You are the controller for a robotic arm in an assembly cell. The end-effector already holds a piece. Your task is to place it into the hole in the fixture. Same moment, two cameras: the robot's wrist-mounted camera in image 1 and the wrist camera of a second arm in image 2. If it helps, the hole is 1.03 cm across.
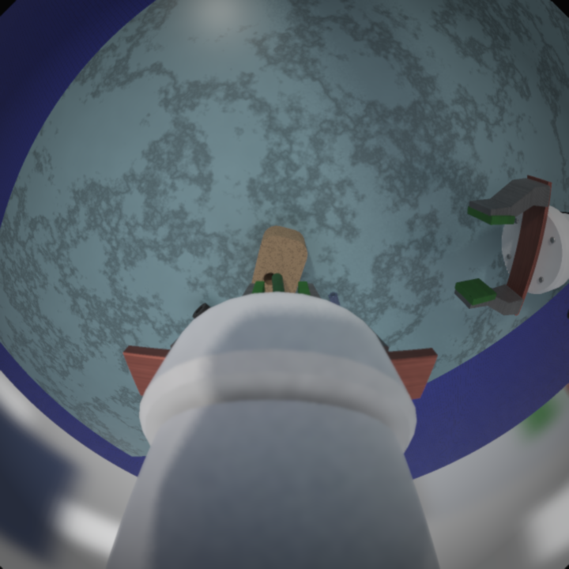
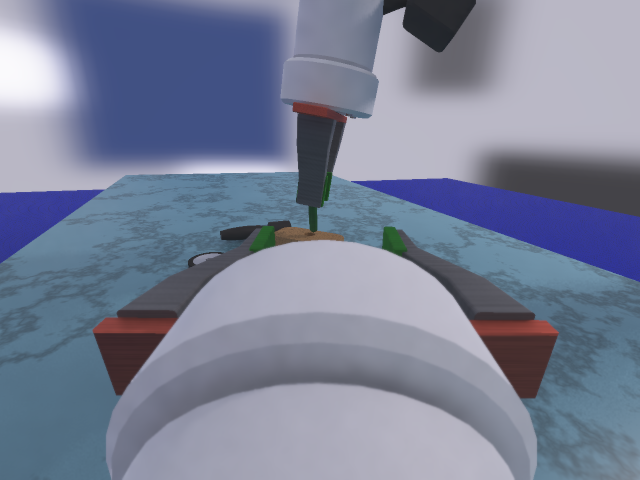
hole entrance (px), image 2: [309, 233]
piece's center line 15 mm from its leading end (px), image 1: [278, 286]
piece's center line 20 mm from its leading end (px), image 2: [312, 211]
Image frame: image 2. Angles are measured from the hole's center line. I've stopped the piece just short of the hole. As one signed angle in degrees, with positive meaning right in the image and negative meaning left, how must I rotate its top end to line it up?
3°
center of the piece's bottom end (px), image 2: [313, 231]
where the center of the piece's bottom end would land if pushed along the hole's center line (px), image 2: [313, 236]
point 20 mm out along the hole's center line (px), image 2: [309, 213]
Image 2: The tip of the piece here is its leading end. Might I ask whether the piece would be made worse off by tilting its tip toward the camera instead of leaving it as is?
No
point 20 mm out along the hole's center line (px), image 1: [268, 293]
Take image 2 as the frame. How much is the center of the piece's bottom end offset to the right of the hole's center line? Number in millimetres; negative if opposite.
+4.0
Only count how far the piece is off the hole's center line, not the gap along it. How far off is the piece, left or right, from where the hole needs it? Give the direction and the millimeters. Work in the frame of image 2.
4.0 mm right
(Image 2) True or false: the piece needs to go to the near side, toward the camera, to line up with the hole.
False
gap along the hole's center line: 4.1 mm
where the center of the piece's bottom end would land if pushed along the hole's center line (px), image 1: [277, 273]
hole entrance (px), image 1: [270, 279]
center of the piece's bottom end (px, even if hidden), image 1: [276, 275]
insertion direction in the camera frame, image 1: [0.00, -0.50, 0.86]
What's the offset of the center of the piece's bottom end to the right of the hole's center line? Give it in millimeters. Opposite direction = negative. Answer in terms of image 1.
+4.5
